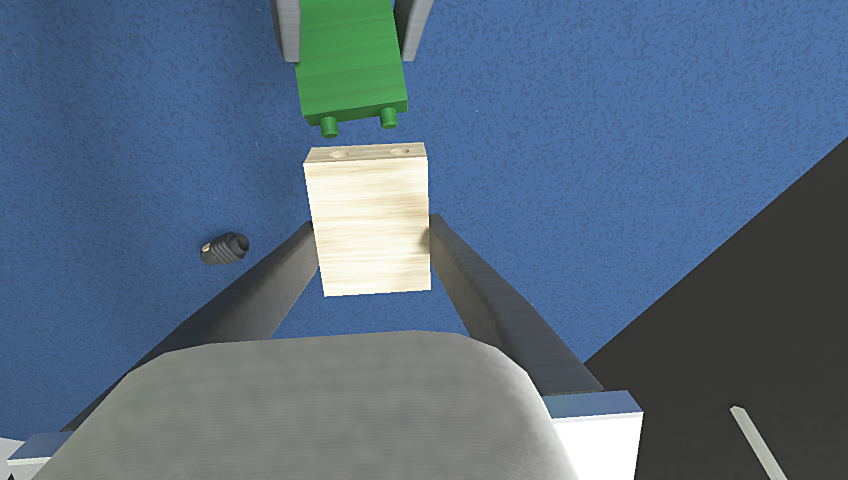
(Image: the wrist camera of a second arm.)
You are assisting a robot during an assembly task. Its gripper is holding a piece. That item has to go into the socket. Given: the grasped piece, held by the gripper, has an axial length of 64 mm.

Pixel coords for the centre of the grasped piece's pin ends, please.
(360, 131)
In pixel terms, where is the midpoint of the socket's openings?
(369, 152)
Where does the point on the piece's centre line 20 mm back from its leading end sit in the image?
(351, 79)
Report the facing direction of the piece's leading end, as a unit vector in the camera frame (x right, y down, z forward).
[0.16, 0.98, -0.08]
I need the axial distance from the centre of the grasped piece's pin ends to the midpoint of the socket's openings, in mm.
6.6
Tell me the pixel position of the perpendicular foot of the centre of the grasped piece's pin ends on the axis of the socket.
(367, 134)
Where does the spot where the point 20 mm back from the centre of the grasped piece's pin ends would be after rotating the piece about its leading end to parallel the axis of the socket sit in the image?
(354, 73)
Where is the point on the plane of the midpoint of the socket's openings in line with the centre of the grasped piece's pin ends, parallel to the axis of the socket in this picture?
(361, 149)
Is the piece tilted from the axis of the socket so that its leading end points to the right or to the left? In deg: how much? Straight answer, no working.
4° right
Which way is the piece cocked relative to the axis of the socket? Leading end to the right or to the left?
right
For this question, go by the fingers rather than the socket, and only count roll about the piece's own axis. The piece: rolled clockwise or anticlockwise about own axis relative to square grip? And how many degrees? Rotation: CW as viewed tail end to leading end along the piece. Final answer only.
22° clockwise
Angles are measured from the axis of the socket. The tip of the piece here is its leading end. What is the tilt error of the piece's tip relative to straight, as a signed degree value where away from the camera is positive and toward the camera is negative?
-33°
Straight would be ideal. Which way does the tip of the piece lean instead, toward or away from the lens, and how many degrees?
Toward the lens, 33°
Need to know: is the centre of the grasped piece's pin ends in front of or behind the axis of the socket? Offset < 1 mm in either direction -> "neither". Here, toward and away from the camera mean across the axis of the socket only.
behind
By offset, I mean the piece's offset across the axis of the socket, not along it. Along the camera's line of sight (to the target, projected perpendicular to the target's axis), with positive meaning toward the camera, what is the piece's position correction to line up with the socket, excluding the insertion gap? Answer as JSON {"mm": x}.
{"mm": 5.3}
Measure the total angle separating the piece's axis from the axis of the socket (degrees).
33
